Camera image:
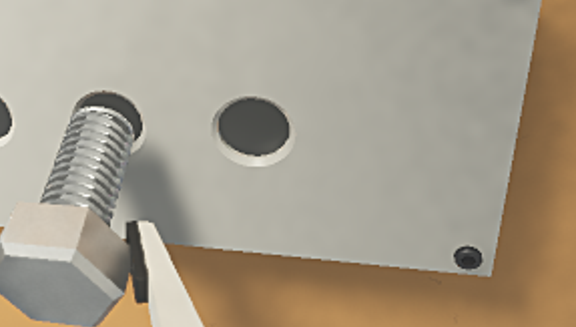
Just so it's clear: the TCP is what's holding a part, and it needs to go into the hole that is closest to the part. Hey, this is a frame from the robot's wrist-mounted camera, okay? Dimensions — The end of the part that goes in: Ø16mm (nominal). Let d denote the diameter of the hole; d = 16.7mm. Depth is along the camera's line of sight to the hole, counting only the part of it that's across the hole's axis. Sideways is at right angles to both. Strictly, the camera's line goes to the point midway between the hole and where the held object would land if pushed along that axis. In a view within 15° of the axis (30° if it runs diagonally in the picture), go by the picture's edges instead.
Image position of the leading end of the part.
(101, 129)
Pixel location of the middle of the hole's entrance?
(108, 124)
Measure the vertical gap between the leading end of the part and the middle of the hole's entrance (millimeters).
10.9 mm
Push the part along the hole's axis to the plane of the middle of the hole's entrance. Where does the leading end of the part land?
(113, 106)
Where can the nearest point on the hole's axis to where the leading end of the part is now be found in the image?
(96, 148)
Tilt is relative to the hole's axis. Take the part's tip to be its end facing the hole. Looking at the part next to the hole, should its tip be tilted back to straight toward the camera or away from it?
Its tip should be tilted back away from the camera.
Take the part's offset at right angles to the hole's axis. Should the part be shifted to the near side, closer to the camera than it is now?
No
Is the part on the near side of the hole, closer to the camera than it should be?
Yes
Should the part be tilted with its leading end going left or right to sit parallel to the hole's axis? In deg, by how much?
Right, 7°
